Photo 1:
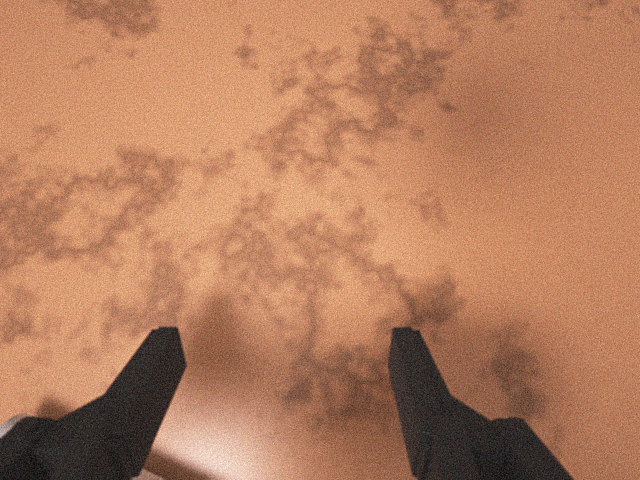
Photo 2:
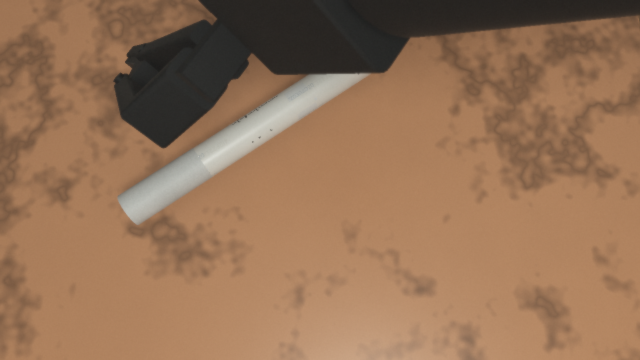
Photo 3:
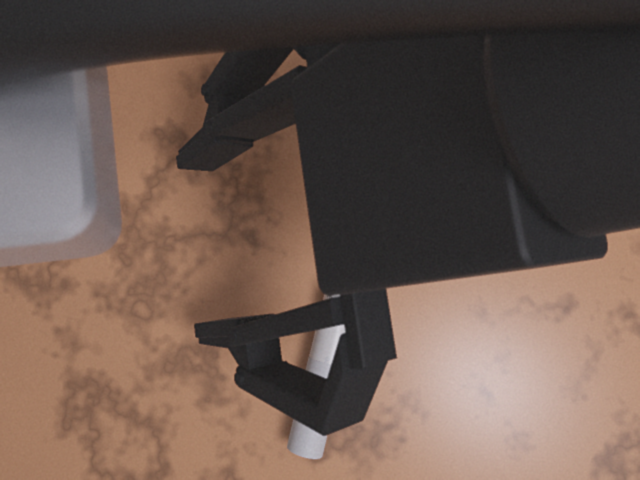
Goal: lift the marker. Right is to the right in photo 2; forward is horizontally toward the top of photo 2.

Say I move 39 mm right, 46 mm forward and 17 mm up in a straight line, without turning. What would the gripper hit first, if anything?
Nothing
